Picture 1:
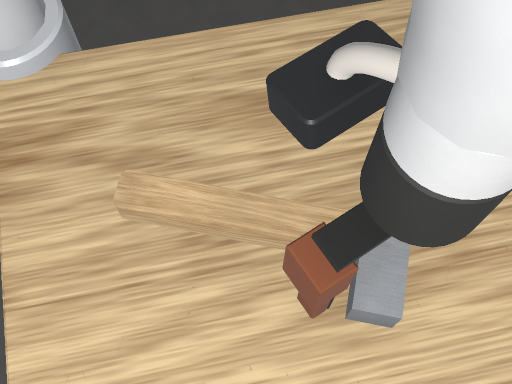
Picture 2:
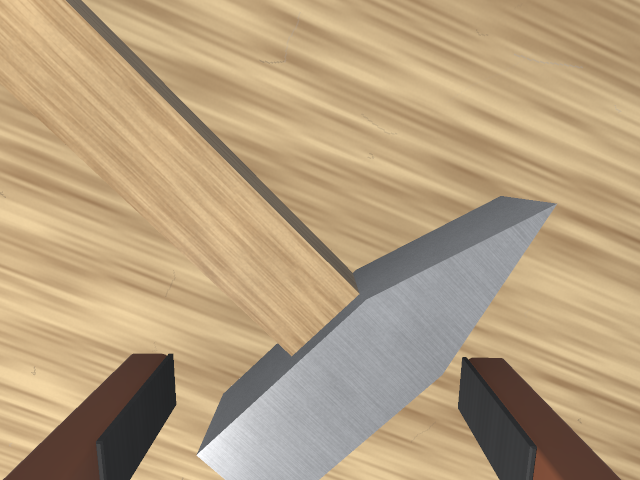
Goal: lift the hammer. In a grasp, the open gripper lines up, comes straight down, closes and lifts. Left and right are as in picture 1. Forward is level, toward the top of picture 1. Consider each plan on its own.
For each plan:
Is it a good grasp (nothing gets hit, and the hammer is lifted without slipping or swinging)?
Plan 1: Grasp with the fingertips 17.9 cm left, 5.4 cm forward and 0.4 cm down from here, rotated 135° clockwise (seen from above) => No
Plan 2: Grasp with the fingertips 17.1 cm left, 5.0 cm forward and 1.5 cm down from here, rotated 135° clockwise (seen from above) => No
